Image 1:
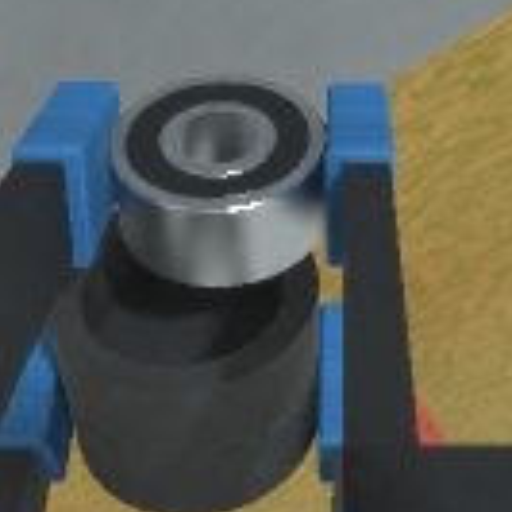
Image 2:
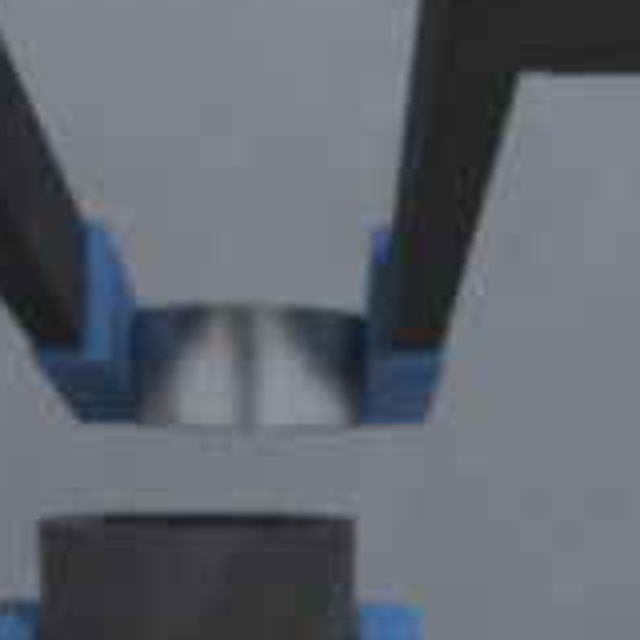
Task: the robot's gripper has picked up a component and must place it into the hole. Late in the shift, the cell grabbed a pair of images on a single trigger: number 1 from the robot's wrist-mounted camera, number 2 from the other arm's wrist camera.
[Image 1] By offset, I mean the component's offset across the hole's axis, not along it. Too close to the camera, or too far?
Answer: Too far.
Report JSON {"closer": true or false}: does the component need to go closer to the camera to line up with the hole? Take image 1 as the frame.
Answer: {"closer": true}
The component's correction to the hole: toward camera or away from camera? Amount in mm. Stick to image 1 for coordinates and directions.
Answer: Toward camera, 2.0 mm.
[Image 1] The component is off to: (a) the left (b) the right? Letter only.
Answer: b
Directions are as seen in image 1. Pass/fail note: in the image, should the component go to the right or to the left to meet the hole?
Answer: To the left
